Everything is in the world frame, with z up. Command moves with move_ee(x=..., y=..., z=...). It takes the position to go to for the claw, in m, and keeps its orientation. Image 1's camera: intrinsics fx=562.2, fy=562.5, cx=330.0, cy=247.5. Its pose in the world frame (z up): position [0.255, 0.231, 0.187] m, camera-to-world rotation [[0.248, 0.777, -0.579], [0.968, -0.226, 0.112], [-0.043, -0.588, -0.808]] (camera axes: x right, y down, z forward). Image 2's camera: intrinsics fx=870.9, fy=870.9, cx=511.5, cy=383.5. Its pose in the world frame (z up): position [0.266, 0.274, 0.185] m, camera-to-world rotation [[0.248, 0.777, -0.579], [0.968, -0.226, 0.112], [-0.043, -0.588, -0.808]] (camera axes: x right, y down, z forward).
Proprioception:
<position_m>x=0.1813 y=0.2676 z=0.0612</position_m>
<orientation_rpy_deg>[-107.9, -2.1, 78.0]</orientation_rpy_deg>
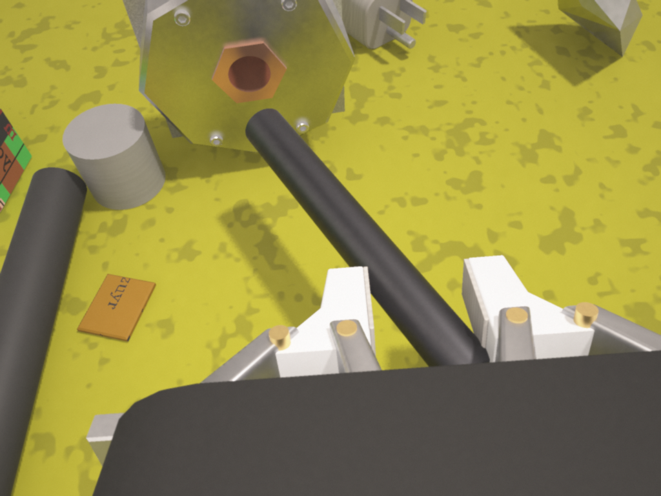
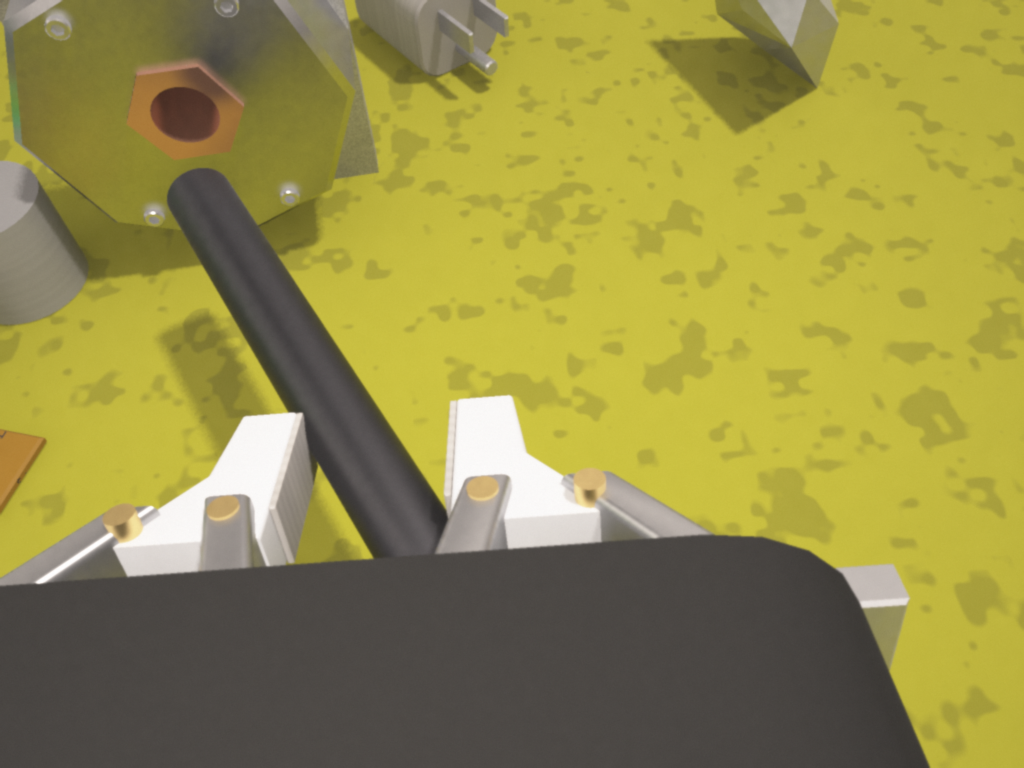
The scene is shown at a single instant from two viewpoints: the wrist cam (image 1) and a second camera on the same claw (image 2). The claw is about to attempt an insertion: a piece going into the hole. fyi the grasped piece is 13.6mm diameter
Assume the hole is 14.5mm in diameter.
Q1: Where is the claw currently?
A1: x=0.1813 y=0.2676 z=0.0612

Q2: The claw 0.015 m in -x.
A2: move_ee(x=0.1663, y=0.2676, z=0.0612)

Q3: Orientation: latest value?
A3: [-107.9, -2.1, 78.0]
